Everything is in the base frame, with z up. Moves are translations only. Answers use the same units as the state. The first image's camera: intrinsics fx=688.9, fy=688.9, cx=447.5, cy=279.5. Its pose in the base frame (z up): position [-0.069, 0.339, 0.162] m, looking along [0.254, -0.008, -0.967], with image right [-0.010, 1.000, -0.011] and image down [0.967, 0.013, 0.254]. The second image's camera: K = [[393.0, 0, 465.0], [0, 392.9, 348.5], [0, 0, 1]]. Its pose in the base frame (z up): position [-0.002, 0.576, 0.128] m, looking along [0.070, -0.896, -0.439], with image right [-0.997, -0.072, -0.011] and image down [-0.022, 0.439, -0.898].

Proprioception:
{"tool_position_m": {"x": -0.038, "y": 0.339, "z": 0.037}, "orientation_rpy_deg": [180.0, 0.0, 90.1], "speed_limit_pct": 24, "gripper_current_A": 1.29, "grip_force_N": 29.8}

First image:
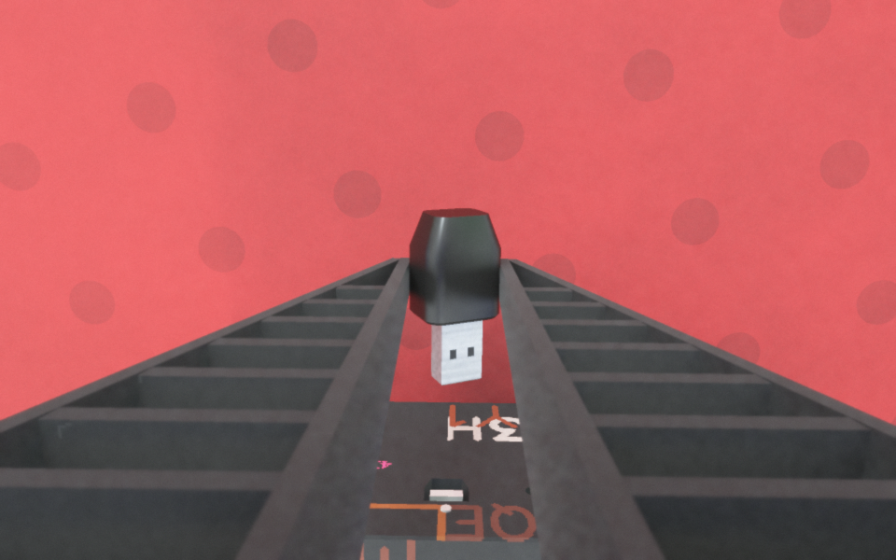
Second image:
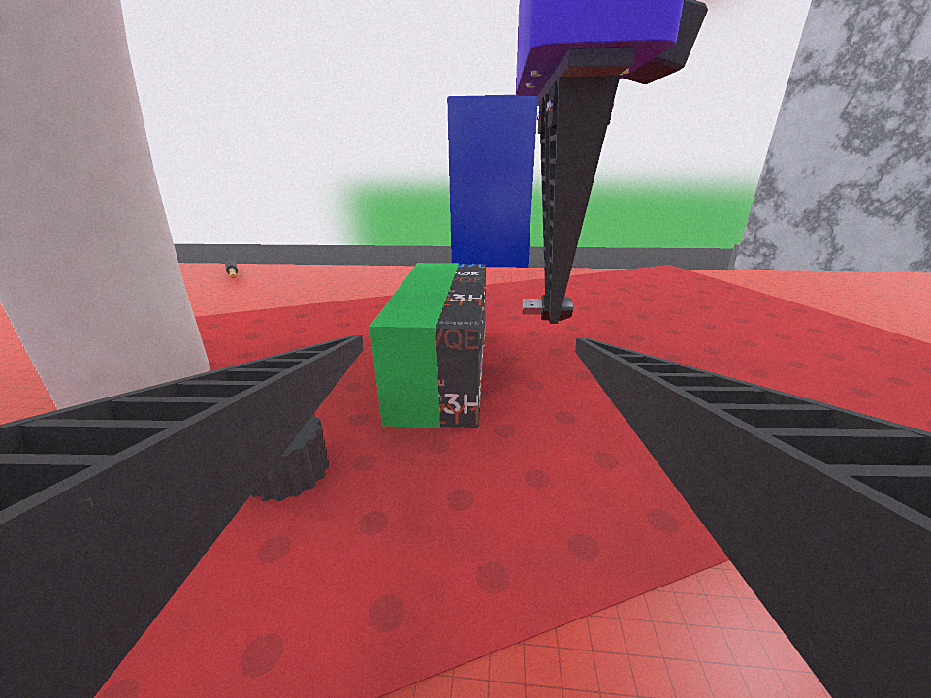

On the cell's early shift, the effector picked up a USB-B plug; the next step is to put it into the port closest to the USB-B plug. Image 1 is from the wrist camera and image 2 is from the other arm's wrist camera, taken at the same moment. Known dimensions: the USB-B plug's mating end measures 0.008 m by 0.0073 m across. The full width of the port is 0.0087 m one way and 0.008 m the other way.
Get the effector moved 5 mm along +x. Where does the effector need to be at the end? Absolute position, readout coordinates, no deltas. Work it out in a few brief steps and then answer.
Now at {"x": -0.038, "y": 0.339, "z": 0.037}
Move by {"x": 0.005, "y": 0.000, "z": 0.000}
x: -0.038 + 0.005 = -0.033
y: 0.339 + 0.000 = 0.339
z: 0.037 + 0.000 = 0.037
So: {"x": -0.033, "y": 0.339, "z": 0.037}
